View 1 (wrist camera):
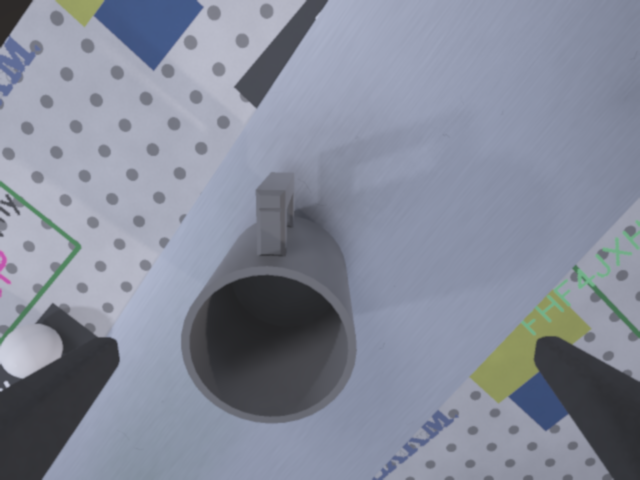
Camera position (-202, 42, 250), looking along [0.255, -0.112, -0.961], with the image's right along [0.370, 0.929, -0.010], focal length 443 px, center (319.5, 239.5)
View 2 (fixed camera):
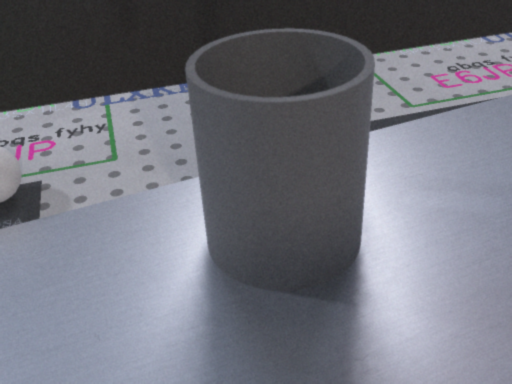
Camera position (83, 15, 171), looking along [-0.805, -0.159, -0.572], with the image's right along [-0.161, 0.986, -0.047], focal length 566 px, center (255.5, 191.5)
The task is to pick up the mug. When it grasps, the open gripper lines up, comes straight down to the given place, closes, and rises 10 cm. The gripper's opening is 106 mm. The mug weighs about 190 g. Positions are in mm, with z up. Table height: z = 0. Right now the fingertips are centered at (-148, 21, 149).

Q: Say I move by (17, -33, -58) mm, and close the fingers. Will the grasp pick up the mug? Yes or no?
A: No
